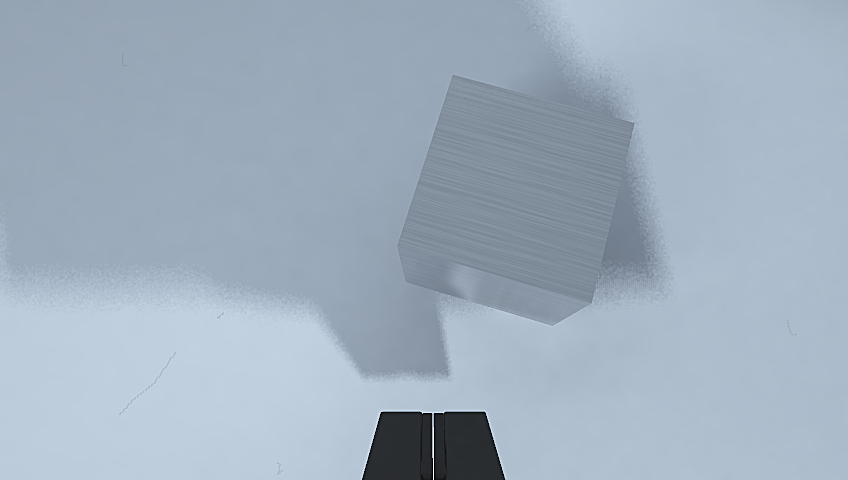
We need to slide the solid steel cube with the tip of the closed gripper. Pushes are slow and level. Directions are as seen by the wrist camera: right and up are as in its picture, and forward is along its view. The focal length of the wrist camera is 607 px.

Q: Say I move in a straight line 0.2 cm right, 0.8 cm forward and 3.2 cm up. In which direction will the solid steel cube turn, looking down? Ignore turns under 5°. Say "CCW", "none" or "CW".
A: CW
